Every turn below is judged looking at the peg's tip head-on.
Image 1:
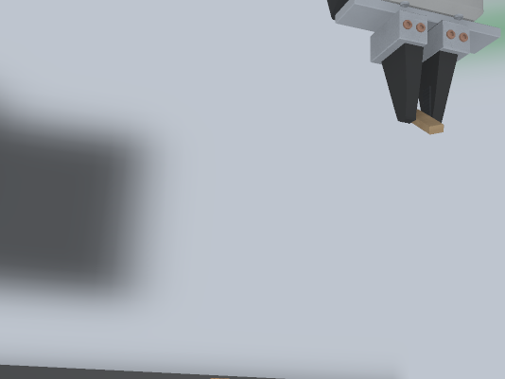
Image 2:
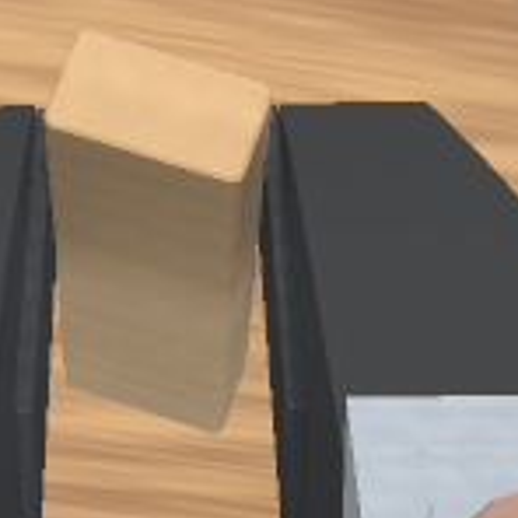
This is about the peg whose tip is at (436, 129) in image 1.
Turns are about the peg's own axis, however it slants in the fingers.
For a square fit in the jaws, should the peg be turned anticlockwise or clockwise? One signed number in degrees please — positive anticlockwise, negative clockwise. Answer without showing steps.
-19
